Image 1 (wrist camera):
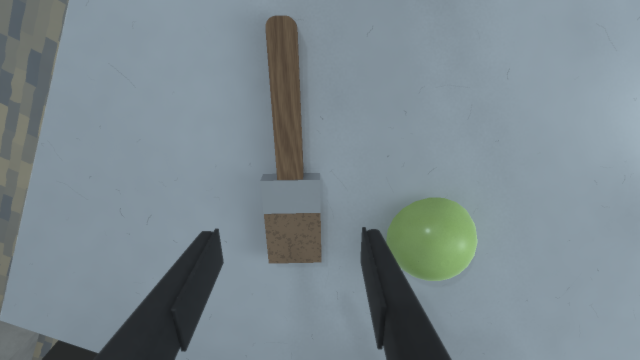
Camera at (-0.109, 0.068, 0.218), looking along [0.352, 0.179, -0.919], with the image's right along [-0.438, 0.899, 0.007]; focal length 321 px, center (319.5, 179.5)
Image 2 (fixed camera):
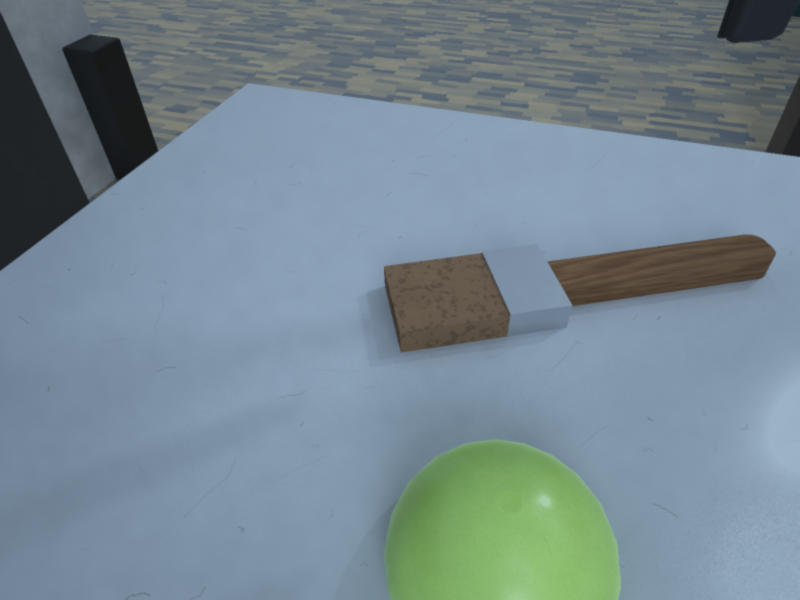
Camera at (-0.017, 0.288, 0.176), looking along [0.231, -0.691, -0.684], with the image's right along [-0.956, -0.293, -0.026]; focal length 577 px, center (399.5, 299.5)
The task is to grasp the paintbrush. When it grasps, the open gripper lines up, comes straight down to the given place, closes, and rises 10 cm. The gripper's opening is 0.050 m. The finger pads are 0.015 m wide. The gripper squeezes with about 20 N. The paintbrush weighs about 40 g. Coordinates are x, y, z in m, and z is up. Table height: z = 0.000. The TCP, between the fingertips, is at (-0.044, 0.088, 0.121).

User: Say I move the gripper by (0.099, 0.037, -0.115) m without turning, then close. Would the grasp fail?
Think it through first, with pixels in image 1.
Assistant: Open fingertips: (263, 271) and (324, 270)
Their height above the table: 0.006 m
Way in: clear.
Between the pads: nothing. They close 0.005 m to the side of it.
Answer: Yes

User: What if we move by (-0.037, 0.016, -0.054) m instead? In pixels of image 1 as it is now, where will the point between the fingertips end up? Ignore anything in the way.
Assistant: (362, 134)

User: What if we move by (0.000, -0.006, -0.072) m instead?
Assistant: (291, 166)
